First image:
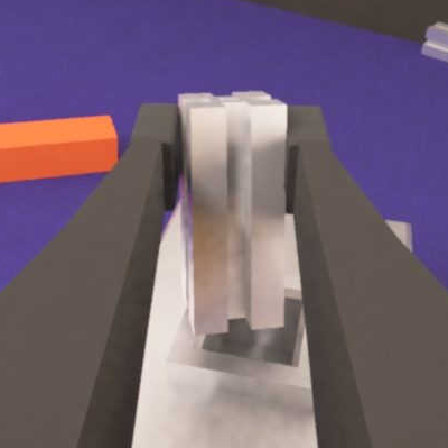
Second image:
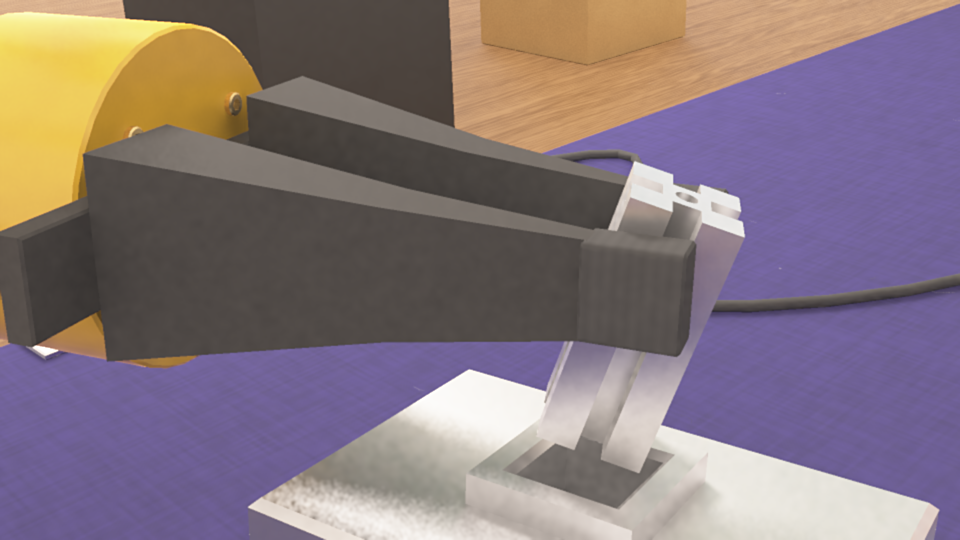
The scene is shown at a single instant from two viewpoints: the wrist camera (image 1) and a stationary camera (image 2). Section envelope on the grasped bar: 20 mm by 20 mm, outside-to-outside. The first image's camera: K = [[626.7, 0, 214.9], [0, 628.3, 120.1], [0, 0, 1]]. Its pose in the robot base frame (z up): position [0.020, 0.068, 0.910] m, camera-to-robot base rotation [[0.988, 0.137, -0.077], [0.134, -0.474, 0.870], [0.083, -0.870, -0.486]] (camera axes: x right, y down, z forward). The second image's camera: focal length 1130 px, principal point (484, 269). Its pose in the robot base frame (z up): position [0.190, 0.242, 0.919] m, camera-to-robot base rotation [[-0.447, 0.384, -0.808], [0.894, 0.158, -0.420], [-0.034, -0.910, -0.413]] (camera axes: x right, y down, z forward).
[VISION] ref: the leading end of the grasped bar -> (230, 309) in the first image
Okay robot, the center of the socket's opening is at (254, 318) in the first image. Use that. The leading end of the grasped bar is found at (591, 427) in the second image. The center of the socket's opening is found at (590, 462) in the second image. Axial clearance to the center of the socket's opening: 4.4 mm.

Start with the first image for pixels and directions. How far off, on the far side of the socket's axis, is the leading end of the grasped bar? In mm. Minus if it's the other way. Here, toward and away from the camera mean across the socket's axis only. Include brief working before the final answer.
The first image: tip at (230, 309), socket at (254, 318)
The second image: tip at (591, 427), socket at (590, 462)
Let g be the gap along the axis, d the offset away from the first image's camera, and s the offset to the right in the first image
s ≈ -5.6 mm
In the first image it looks 1.9 mm out along the axis: 0.7 g + 0.71 d + 0.02 s = 1.9
In the second image it looks 6.7 mm out along the axis: 0.88 g - 0.12 d - 0.47 s = 6.7
Solving: g = 4.4 mm, d = -1.5 mm
=> -1.5

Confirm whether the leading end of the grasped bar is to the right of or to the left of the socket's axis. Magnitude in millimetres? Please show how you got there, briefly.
Tip at (230, 309), socket at (254, 318)
Gap along the axis ≈ 4.4 mm
Pushed straight in, it lands at (230, 323)
Its miss has a component of 23.7 px to the left
Scale that way ≈ 4.22 px/mm
Offset = 23.7 / 4.22 = 5.6 mm
=> 5.6 mm left

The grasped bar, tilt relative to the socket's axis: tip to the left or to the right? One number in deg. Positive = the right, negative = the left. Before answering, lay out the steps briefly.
Tip at (230, 309)
30 mm back along its center line: (229, 185)
If it were straight, that would be at (229, 203)
The difference has a component of 0.5 px to the left
At about 4.59 px/mm, that's 0.5 / 4.59 = 0.1 mm
Its back end leans asin(0.1 / 30) = 0° that way
=> 0

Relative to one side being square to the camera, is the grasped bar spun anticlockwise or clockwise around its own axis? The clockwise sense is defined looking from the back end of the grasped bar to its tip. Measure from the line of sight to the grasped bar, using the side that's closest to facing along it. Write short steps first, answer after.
Across its tip, its midline runs from (187, 313) to (271, 305)
Square to the camera, that would run from (187, 309) to (273, 309)
So it's rolled about 11° anticlockwise
=> anticlockwise

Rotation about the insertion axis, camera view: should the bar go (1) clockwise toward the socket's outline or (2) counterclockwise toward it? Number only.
1

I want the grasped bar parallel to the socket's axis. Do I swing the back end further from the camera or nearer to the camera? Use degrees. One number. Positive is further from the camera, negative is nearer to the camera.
-17

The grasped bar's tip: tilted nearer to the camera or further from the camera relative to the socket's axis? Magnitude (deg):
17° nearer

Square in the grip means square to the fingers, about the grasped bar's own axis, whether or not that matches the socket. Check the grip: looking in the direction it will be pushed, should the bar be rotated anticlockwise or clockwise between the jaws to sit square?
It should be rotated clockwise between the jaws.
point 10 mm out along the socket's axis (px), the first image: (254, 286)
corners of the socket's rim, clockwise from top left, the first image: (221, 282), (303, 295), (292, 360), (200, 344)
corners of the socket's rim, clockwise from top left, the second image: (513, 469), (567, 426), (664, 455), (615, 503)
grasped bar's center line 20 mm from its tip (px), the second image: (627, 339)
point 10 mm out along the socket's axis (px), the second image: (592, 414)
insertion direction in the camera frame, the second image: [-0.02, 0.94, 0.33]
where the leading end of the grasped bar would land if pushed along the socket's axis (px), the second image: (590, 447)

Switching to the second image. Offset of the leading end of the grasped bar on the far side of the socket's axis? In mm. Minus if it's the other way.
+5.8
